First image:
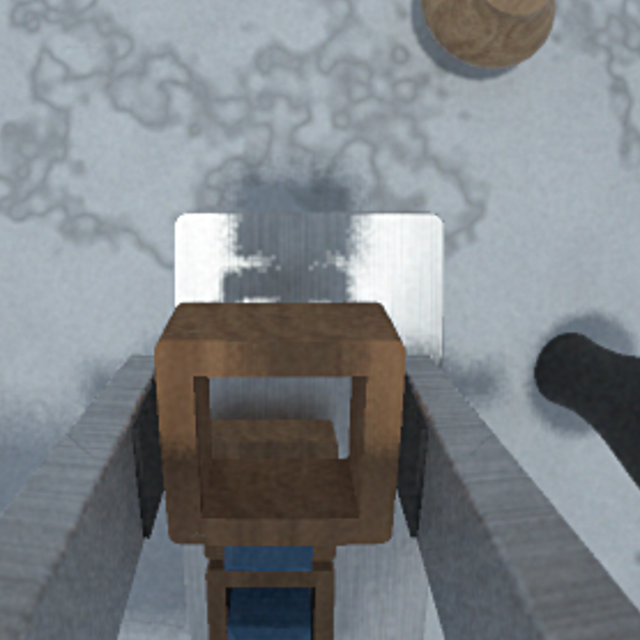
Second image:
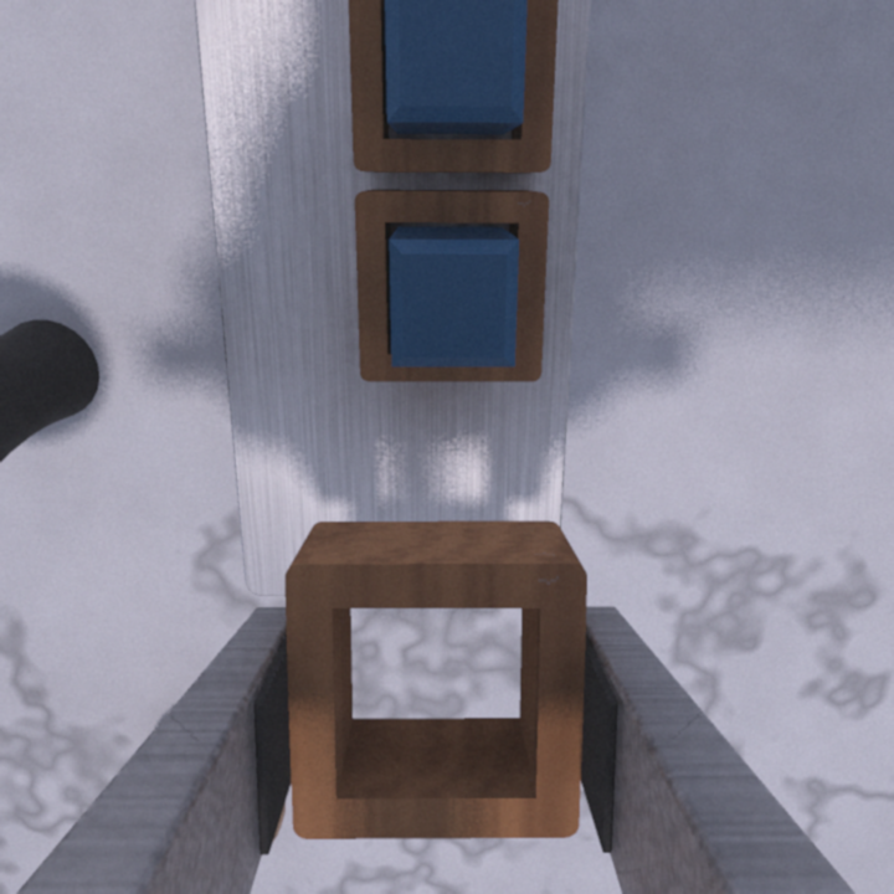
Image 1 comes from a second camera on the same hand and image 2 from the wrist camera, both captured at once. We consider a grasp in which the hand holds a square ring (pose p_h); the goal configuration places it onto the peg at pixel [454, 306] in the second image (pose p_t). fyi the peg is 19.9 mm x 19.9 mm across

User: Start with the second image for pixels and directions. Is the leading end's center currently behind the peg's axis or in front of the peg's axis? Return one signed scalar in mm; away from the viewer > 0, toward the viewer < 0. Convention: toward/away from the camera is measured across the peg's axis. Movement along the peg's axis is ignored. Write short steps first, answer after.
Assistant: The second image: leading end at [436, 639], peg at [454, 306]
The first image: leading end at [280, 398], peg at [268, 537]
Let g be the gap along the axis, d the offset away from the second image's camera, and s the offset to the right in the second image
s ≈ -4.7 mm
In the second image it looks 43.8 mm out along the axis: 0.16 g + 0.98 d + 0.12 s = 43.8
In the first image it looks -23.1 mm out along the axis: 0.46 g - 0.89 d + 0.08 s = -23.1
Solving: g = 29.0 mm, d = 40.5 mm
Answer: +40.5

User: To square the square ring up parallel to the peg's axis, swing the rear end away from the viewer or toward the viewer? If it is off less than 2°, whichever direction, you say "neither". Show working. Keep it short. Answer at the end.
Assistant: If it were straight, the square ring would be seen about 33° from end-on
It's seen about 23° from end-on
Its rear end leans 33 - 23 = 10° toward the viewer, so its leading end points away from the viewer
Answer: away
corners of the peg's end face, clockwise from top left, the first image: [231, 505], [304, 505], [303, 567], [232, 567]
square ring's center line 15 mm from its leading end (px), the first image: [280, 441]
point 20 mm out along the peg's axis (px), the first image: [266, 582]
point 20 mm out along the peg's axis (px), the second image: [458, 330]
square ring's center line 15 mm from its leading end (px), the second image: [436, 691]
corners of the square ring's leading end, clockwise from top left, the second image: [310, 520], [561, 520], [555, 751], [316, 752]
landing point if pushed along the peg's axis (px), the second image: [435, 545]
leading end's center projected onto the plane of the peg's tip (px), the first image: [280, 361]

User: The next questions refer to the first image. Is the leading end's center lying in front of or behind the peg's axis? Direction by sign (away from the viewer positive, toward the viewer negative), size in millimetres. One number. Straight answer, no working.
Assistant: -40.9

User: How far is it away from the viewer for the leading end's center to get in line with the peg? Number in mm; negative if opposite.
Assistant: +40.9

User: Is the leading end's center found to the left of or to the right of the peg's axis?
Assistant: right

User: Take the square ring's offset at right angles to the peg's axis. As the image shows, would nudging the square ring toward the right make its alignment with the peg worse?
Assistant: Yes
